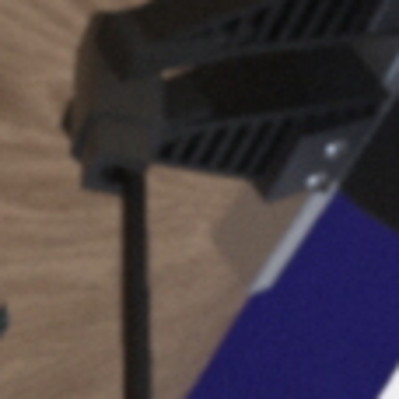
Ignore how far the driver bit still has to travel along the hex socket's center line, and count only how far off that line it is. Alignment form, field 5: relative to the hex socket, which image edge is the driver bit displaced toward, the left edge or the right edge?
Right edge
